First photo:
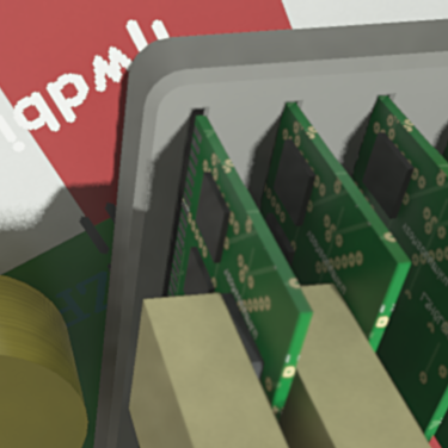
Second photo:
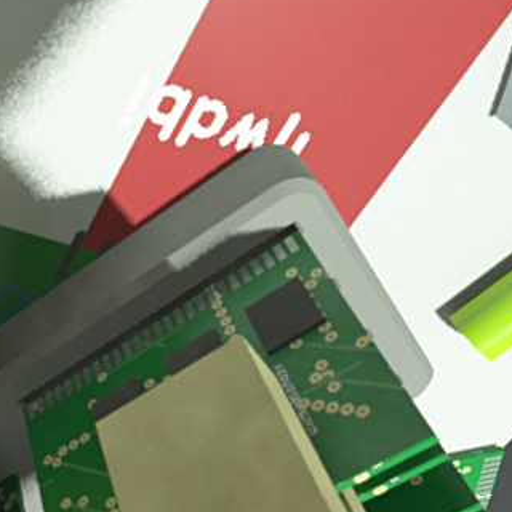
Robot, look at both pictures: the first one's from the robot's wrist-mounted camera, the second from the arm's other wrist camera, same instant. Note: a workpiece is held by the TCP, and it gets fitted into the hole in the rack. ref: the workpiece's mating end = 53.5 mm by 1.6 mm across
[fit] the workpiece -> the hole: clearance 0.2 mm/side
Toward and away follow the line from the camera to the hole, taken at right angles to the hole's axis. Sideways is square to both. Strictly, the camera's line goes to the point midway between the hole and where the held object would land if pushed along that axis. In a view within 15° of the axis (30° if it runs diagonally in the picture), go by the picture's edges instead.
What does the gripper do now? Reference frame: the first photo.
It's lined up and straight, so push it straight in.

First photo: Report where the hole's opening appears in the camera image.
[177, 248]

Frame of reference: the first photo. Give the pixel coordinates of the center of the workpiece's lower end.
[178, 252]

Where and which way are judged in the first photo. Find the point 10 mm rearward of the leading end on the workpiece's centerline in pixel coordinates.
[193, 290]

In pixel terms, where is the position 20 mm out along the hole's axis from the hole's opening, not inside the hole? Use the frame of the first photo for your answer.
[209, 326]

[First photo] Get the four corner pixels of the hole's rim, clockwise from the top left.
[192, 112], [205, 111], [165, 355], [154, 356]

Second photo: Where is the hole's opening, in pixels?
[150, 323]

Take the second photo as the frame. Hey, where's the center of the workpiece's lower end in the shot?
[153, 327]

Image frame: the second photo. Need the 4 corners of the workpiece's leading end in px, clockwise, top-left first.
[25, 404], [294, 231], [298, 238], [30, 409]

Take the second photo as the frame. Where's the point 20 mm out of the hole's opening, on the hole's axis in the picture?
[182, 404]

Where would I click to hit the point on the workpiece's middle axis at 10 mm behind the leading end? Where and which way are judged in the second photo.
[168, 366]

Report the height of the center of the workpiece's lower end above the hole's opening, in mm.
1.3 mm

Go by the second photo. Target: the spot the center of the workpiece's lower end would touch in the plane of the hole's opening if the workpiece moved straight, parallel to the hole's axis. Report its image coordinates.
[151, 322]

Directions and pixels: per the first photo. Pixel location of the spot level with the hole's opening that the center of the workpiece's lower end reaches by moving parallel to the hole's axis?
[176, 248]
